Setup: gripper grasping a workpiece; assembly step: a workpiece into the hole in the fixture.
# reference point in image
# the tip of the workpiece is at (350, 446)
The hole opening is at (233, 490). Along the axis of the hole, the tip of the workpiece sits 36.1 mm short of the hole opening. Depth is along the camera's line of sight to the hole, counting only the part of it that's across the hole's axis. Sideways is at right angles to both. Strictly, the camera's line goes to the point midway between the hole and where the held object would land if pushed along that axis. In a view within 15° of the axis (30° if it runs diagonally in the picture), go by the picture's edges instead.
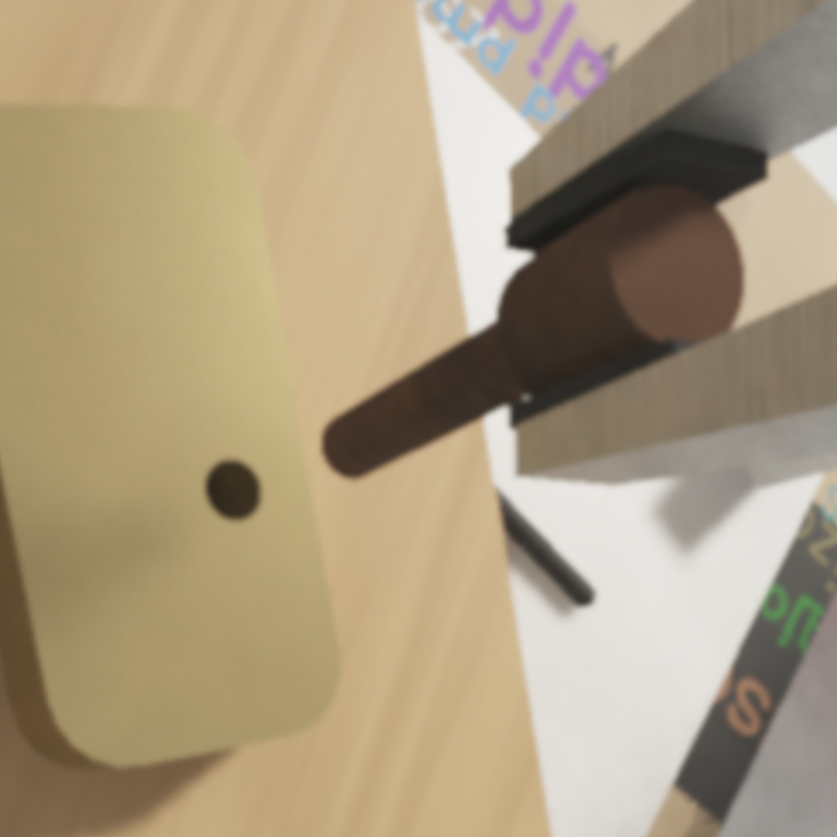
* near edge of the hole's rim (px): (208, 501)
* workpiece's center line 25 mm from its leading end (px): (433, 401)
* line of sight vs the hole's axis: 26°
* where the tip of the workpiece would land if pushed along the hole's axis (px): (240, 495)
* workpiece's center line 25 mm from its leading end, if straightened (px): (448, 403)
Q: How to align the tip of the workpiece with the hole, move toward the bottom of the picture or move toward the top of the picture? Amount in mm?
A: 1 mm up
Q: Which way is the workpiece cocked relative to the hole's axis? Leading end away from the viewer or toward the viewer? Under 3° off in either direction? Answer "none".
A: away
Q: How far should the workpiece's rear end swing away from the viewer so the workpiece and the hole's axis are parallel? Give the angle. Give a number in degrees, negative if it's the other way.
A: 4
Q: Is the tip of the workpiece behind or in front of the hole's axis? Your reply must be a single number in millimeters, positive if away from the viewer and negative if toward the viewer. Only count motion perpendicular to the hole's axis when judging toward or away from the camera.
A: 1
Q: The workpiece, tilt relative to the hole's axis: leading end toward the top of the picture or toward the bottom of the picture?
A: down
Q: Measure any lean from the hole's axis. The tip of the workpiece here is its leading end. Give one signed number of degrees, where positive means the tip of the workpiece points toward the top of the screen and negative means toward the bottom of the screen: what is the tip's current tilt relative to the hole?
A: -2
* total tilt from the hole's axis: 5°
